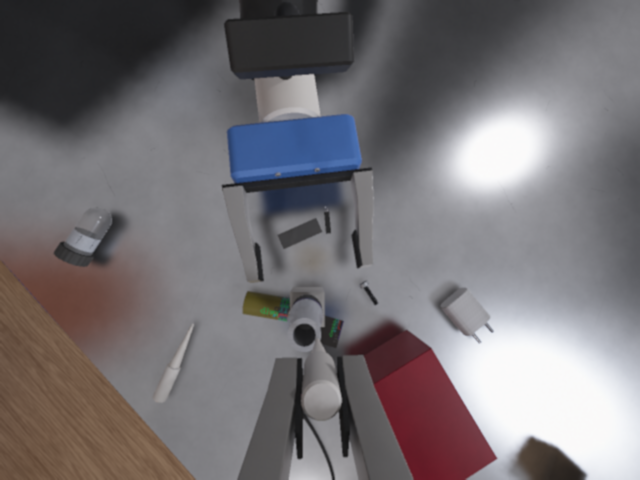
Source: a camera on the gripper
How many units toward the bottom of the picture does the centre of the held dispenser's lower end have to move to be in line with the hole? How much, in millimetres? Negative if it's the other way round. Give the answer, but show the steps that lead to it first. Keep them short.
Tip at [317, 340], hole at [304, 335]
Gap along the axis ≈ 1.0 mm
Pushed straight in, it lands at [317, 339]
Its miss has a component of 4.7 px toward the bottom of the picture
Scale that way ≈ 1.56 px/mm
Offset = 4.7 / 1.56 = 3.0 mm
So: -3.0

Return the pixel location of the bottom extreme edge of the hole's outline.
[304, 346]

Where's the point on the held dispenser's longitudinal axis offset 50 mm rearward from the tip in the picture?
[319, 365]

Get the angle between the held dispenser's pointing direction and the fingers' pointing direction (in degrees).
34°

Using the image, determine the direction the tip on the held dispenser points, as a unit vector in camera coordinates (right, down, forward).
[-0.02, 0.06, 1.00]

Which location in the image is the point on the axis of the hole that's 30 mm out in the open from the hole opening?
[302, 347]
